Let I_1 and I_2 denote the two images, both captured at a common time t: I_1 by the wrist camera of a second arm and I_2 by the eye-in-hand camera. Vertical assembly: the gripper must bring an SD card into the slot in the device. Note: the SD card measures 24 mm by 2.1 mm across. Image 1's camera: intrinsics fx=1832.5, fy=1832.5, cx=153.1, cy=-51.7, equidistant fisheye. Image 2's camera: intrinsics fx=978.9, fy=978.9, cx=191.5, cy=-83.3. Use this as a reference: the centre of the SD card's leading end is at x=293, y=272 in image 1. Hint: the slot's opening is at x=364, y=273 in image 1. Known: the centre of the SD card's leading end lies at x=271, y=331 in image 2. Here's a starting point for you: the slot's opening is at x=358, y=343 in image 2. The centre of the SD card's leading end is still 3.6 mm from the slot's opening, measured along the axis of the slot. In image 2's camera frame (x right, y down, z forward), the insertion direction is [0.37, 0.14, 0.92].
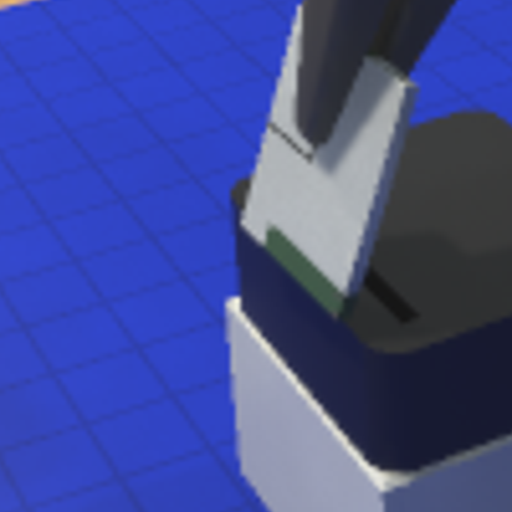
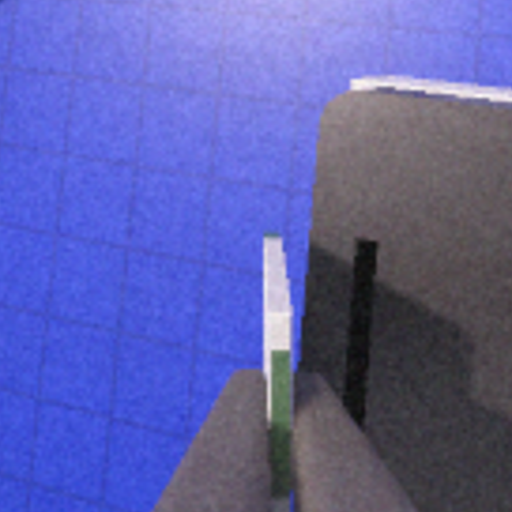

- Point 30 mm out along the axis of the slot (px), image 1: x=355, y=70
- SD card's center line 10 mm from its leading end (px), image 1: x=312, y=203
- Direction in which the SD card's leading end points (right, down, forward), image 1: [-0.21, 0.93, 0.31]
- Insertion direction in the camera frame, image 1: [0.09, 0.91, 0.41]
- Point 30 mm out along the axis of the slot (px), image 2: x=291, y=428
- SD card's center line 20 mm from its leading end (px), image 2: x=276, y=397
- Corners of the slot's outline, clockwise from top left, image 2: x=356, y=237, x=378, y=241, x=361, y=452, x=339, y=446
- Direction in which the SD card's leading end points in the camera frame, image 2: [0.06, 0.08, 0.99]
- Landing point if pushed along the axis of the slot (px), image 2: x=280, y=323
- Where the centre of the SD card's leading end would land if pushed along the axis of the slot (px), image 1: x=294, y=295
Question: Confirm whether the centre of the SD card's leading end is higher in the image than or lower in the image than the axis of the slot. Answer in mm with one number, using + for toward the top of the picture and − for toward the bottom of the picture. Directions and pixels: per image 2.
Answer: 1.4
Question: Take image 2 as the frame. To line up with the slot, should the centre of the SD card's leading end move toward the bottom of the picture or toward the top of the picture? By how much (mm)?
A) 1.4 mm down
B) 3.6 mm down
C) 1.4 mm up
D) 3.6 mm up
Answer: A
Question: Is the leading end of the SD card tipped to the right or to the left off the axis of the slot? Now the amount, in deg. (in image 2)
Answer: 18° left
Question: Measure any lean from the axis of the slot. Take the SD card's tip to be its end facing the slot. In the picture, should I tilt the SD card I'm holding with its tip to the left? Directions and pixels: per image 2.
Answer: No
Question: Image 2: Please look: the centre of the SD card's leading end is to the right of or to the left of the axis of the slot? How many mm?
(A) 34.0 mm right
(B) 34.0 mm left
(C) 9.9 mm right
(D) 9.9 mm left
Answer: D
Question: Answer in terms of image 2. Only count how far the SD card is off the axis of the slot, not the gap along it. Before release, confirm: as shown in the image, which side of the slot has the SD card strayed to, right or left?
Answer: Left
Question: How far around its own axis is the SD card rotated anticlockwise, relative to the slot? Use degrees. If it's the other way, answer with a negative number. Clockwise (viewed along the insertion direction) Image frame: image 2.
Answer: 5
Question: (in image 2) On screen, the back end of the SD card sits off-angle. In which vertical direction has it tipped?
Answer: Down
